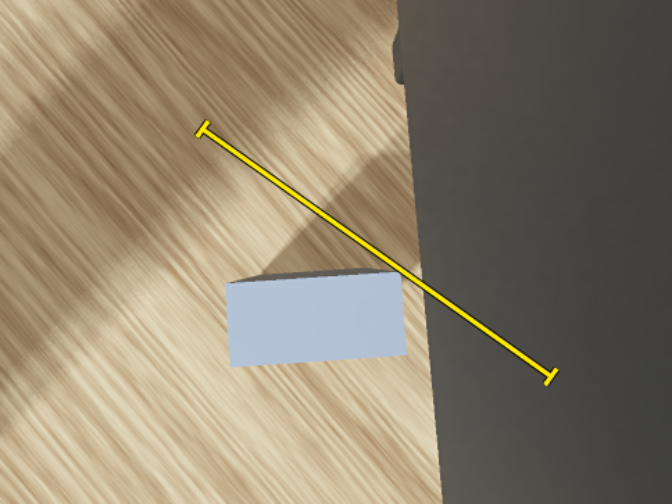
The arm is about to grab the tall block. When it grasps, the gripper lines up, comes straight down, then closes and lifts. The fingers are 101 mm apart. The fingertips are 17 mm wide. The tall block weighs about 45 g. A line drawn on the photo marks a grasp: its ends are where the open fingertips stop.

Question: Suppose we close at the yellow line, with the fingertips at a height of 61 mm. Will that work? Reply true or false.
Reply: false
